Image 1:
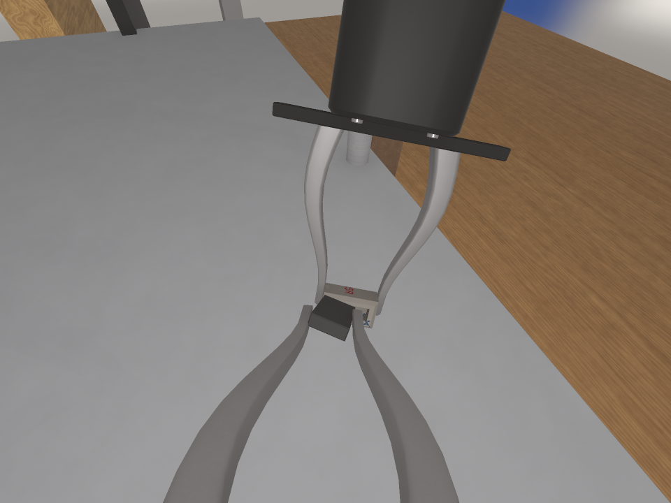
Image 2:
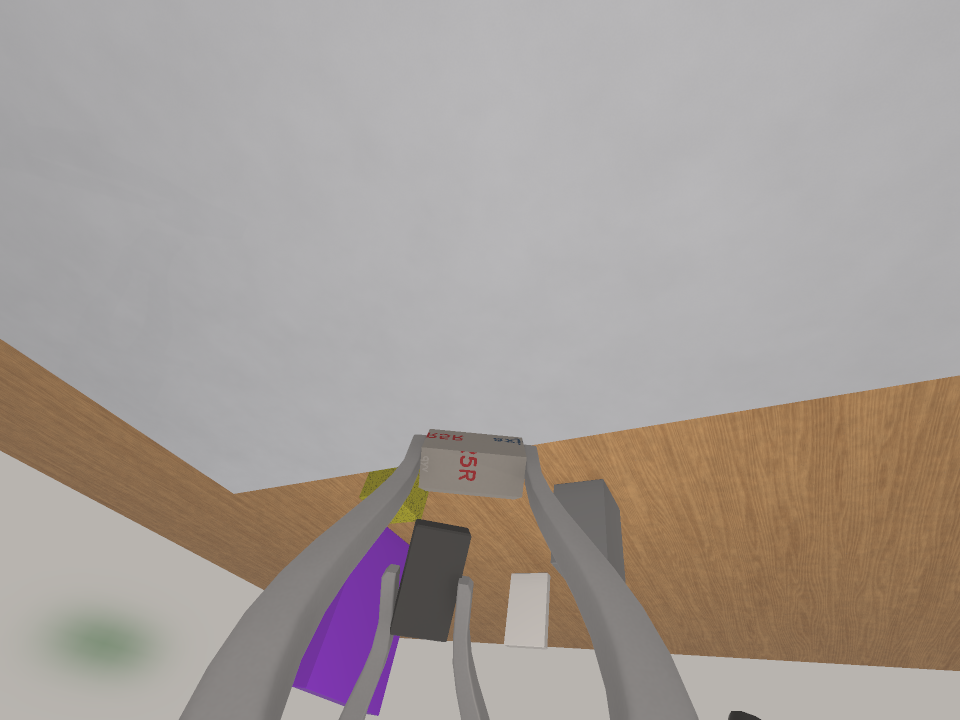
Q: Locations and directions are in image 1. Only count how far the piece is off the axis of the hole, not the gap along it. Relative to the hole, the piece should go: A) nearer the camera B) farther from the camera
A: B
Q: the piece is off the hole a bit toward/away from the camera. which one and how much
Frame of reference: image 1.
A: toward, 10.2 mm
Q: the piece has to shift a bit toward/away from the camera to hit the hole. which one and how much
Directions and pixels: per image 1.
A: away, 10.2 mm
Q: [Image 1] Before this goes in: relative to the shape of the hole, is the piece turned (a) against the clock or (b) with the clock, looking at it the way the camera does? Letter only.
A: b
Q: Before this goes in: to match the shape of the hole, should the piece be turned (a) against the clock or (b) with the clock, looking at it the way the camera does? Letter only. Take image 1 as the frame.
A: a
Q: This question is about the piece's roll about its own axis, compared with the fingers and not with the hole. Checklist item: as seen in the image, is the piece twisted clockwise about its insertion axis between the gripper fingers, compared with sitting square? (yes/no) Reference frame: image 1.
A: Yes
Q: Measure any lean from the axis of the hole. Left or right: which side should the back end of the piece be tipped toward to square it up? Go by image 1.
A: Right
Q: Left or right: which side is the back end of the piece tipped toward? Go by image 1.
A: Left
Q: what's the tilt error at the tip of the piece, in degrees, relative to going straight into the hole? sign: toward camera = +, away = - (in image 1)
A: -13°
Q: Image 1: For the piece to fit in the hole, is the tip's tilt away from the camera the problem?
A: Yes
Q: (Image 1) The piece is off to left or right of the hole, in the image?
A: Left
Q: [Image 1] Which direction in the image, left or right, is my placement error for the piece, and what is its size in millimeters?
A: Left, 7.8 mm
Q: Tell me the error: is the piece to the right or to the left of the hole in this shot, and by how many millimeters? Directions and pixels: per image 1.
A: To the left, 7.8 millimeters
